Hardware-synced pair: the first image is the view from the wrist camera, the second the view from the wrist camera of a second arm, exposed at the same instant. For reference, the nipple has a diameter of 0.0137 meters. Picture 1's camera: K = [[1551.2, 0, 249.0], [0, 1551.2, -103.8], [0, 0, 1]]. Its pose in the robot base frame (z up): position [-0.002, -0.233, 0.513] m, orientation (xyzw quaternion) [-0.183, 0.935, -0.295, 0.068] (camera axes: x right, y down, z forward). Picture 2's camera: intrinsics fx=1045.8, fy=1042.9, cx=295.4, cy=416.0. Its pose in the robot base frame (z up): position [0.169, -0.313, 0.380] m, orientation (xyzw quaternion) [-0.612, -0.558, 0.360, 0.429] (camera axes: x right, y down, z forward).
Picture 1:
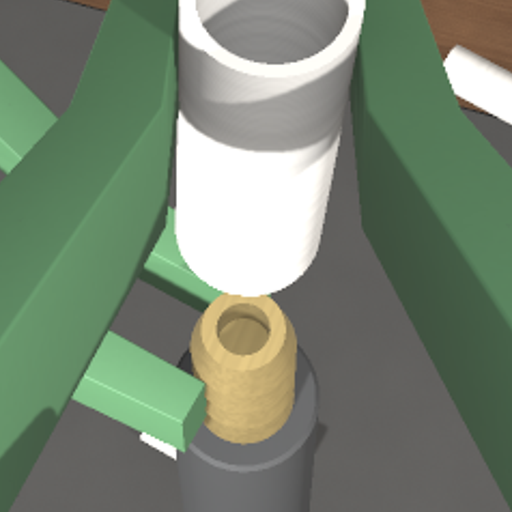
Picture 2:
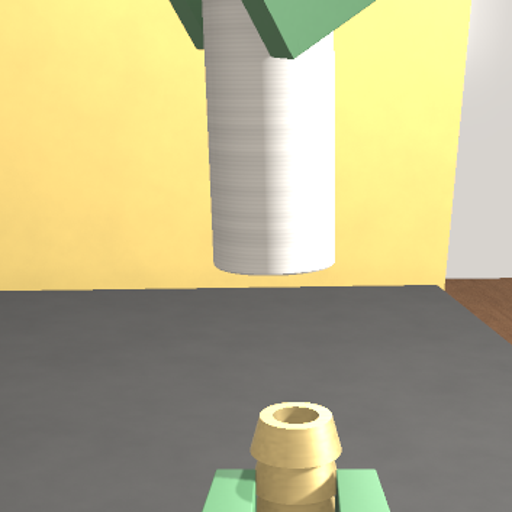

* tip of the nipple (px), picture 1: [243, 329]
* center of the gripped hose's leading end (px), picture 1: [248, 227]
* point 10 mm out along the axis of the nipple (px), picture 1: [242, 297]
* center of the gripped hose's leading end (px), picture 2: [274, 263]
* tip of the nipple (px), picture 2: [295, 415]
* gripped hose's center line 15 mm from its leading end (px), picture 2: [271, 152]
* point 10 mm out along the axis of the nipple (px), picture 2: [295, 350]
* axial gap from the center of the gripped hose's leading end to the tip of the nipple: 22.8 mm
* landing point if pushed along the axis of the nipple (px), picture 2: [275, 417]
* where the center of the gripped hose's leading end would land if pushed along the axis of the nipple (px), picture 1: [248, 306]
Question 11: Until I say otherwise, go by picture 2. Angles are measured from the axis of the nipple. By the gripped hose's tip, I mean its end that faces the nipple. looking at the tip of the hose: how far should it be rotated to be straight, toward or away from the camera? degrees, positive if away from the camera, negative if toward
+2.6°
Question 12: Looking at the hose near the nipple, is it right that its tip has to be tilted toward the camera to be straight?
No
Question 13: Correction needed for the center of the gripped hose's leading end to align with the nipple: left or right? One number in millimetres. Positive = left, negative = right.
-3.0
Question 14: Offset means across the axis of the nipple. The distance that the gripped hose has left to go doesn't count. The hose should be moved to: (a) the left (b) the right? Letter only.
b
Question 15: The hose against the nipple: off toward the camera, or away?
toward the camera
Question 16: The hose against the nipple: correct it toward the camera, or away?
away
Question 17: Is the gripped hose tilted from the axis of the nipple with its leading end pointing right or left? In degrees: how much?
1.0° right
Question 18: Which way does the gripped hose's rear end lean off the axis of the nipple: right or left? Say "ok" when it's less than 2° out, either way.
ok
